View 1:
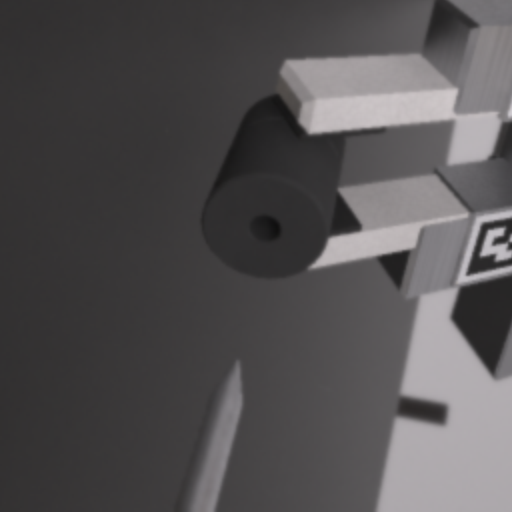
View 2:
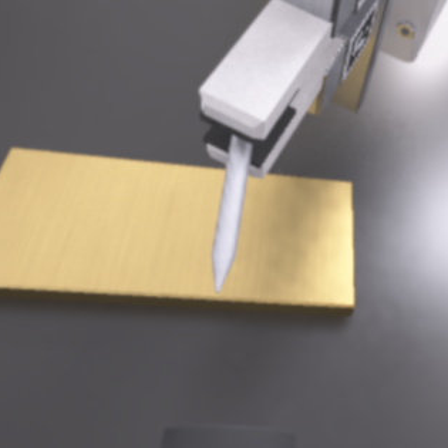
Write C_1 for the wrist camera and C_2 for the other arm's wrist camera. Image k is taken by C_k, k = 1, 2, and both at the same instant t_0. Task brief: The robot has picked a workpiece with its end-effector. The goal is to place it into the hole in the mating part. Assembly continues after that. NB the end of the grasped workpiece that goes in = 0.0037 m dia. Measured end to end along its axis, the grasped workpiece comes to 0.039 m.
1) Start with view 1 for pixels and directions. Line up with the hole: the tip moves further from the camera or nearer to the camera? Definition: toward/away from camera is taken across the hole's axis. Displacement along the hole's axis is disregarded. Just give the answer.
nearer
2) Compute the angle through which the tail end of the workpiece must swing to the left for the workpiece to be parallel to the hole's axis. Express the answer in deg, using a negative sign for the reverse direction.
0
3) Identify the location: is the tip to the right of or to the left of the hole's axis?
right
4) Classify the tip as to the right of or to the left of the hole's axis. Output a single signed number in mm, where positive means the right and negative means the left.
+1.4
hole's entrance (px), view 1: (264, 229)
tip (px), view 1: (236, 361)
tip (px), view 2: (217, 292)
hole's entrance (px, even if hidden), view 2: (231, 429)
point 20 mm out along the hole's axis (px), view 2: (251, 283)
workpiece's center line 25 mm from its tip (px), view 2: (241, 147)
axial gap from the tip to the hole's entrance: 18.2 mm
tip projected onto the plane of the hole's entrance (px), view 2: (194, 427)
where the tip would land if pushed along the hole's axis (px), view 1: (266, 258)
